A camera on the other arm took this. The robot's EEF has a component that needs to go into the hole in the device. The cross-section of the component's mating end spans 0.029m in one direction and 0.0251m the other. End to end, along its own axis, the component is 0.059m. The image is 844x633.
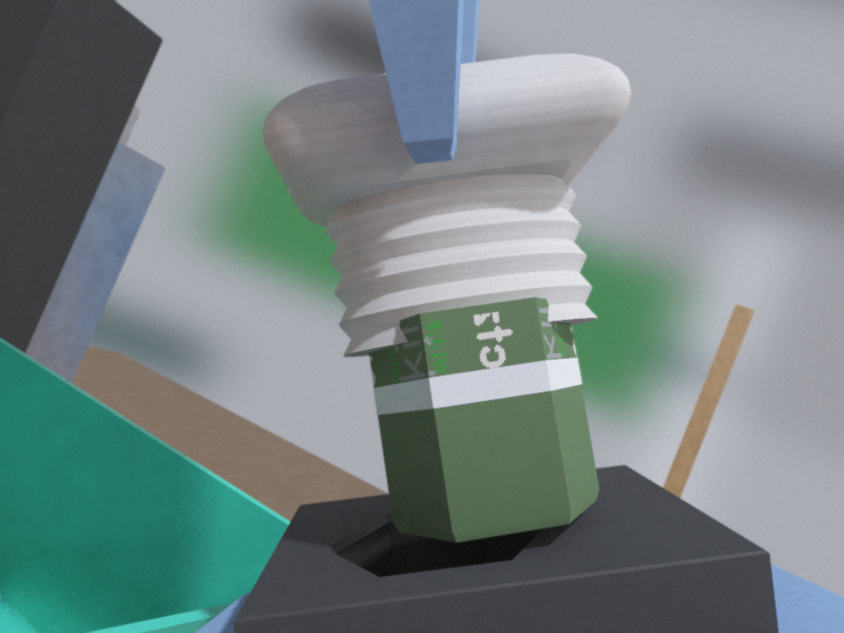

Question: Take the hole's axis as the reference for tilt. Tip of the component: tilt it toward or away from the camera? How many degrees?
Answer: Away, 6°

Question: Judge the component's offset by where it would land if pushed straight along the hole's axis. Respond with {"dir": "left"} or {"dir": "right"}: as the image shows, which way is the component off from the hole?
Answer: {"dir": "right"}

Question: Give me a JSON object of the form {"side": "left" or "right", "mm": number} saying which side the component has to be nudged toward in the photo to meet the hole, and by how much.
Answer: {"side": "left", "mm": 8}

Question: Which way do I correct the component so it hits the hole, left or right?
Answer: left

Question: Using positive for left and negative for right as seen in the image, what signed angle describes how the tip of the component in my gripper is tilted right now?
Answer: -2°
